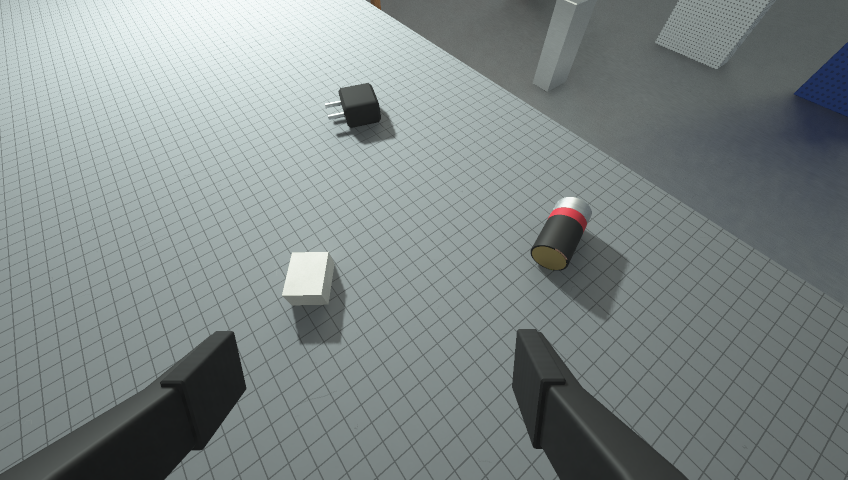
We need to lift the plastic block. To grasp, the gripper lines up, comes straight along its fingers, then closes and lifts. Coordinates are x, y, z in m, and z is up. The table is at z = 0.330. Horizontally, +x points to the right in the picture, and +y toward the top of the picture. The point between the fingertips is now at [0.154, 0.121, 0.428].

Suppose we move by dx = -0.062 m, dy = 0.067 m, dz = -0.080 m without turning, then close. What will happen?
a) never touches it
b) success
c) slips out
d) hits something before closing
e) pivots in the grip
b
